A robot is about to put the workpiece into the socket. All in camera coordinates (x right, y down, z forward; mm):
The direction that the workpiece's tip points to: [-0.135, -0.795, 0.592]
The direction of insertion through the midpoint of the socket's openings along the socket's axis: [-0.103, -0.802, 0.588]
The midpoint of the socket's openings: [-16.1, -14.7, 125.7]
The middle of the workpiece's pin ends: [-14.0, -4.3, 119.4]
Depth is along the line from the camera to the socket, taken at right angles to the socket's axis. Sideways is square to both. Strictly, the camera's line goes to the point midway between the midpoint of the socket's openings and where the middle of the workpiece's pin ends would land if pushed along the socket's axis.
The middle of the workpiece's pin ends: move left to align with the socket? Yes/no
Yes

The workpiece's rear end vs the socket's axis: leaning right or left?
Right

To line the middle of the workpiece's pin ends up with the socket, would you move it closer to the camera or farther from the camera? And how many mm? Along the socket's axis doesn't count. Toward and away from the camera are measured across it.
Closer, 1 mm

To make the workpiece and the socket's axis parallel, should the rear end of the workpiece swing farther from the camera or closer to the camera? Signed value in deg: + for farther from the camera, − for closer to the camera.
1
